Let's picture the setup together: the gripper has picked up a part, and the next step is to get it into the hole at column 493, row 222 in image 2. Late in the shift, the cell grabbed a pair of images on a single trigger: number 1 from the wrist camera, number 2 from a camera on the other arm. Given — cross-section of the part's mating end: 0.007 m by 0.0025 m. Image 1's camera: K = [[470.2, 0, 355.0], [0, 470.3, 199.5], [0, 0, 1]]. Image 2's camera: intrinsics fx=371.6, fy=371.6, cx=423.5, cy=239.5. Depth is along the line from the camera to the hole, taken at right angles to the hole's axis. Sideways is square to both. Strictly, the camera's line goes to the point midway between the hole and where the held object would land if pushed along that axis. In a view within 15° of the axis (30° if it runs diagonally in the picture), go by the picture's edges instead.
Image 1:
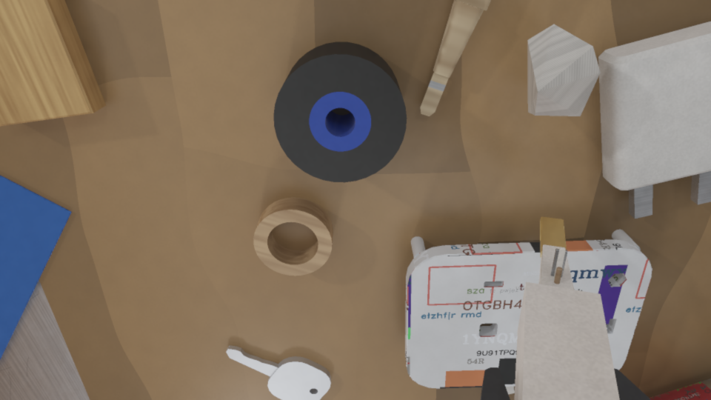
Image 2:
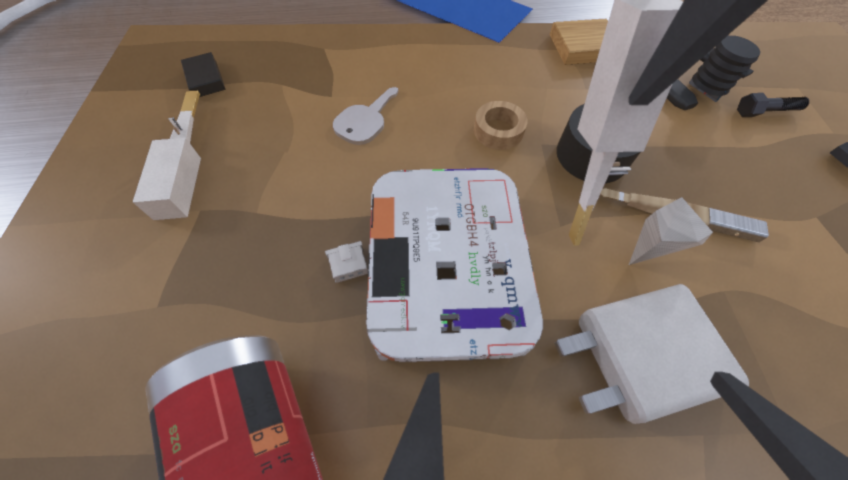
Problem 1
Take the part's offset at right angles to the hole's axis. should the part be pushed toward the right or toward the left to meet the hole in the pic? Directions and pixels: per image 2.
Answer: toward the left

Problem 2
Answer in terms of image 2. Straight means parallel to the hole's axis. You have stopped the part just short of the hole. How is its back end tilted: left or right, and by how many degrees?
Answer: Left, 10°

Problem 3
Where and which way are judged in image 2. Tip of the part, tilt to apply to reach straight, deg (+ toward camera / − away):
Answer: -16°
